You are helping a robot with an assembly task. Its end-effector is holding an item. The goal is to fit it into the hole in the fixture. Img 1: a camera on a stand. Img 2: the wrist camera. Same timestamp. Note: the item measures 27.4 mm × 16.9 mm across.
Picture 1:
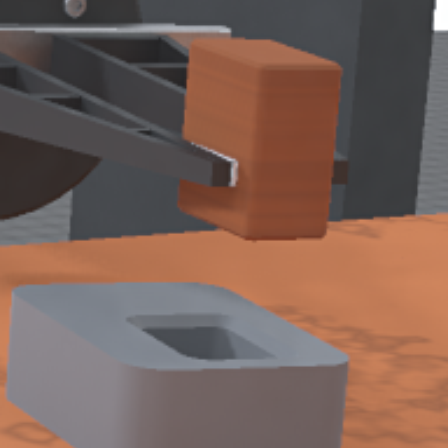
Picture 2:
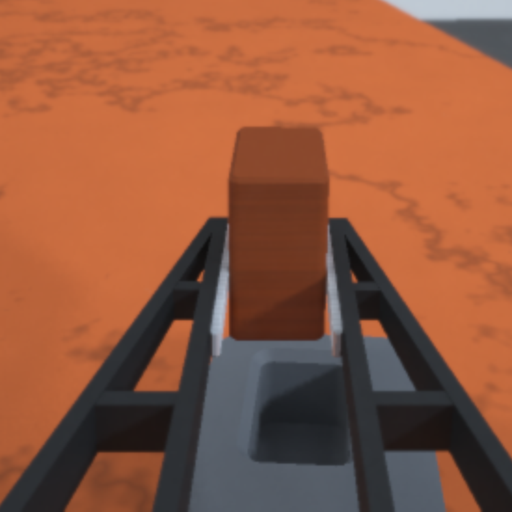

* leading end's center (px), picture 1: (250, 224)
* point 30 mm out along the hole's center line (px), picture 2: (305, 261)
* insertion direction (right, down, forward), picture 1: [-0.09, 0.95, 0.31]
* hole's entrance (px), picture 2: (301, 400)
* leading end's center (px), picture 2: (277, 300)
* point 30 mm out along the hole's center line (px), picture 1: (225, 170)
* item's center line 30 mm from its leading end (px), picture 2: (279, 153)
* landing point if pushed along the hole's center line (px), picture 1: (241, 337)
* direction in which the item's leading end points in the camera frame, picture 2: [-0.02, 0.97, 0.24]
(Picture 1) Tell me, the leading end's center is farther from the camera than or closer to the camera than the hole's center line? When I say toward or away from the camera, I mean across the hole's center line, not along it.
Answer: farther
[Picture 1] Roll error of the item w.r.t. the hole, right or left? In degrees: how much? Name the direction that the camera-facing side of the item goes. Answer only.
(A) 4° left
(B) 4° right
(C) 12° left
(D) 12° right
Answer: B
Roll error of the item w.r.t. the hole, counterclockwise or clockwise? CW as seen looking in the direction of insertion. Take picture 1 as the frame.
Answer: counterclockwise
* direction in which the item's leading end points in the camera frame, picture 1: [-0.09, 0.95, 0.31]
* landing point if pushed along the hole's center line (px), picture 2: (275, 394)
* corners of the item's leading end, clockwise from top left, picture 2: (240, 266), (314, 267), (320, 341), (232, 340)
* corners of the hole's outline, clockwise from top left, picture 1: (132, 318), (224, 315), (293, 354), (197, 357)
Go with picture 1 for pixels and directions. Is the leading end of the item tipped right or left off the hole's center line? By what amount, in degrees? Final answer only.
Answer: 0°
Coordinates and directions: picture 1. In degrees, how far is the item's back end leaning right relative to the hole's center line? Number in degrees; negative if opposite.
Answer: 0
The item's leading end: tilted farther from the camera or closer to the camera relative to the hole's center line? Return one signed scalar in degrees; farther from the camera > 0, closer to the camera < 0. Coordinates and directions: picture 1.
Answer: 0
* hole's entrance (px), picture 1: (211, 336)
